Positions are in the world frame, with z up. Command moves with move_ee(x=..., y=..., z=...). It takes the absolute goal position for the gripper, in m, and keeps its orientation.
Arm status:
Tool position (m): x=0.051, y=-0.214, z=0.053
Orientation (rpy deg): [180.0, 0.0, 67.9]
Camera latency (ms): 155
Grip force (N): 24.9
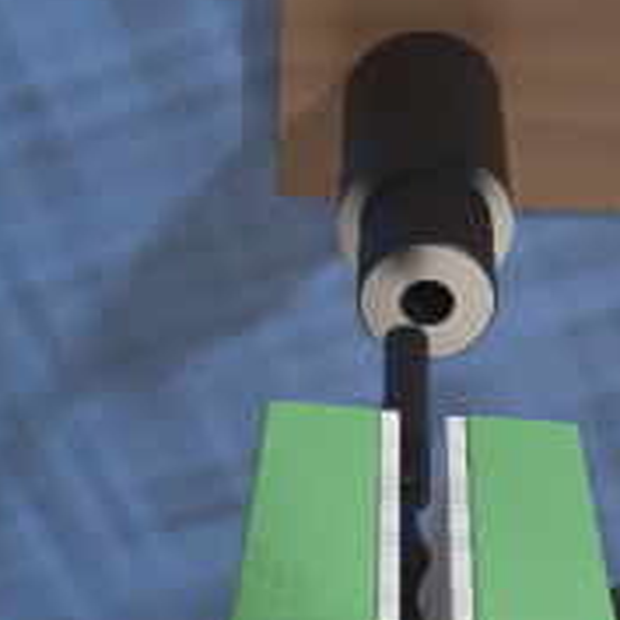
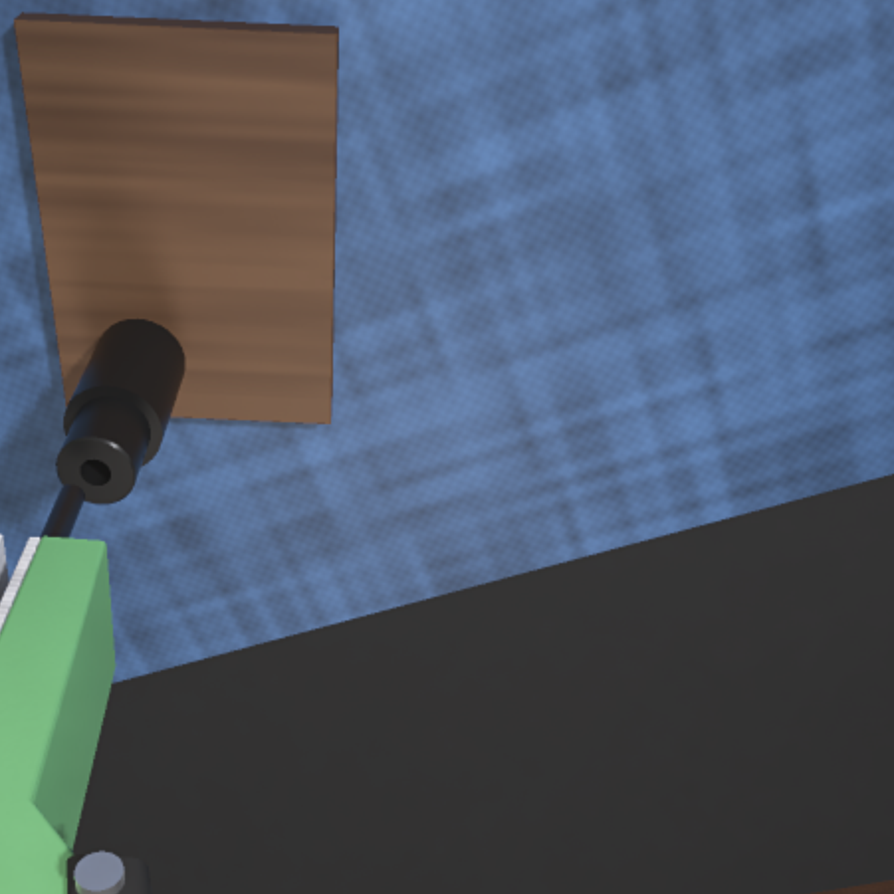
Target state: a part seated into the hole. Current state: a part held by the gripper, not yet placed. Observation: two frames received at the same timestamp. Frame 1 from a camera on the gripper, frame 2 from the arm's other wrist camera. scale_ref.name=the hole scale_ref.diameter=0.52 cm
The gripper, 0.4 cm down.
move_ee(x=0.051, y=-0.214, z=0.049)
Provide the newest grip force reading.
24.9 N
